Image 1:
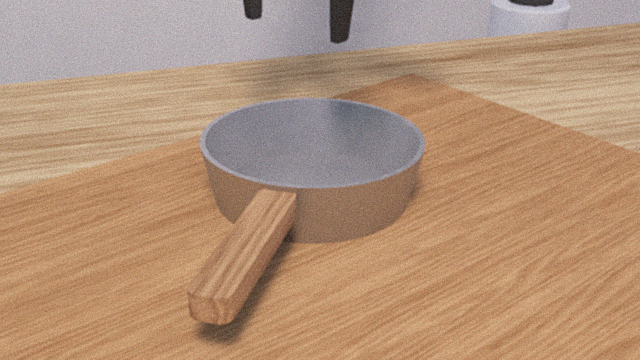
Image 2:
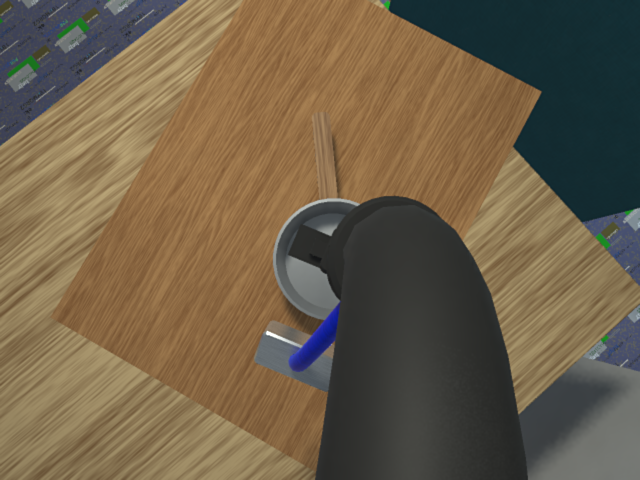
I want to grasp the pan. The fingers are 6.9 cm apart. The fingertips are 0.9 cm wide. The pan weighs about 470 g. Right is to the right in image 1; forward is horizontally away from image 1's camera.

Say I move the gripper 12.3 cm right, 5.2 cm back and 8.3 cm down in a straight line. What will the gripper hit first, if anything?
The pan
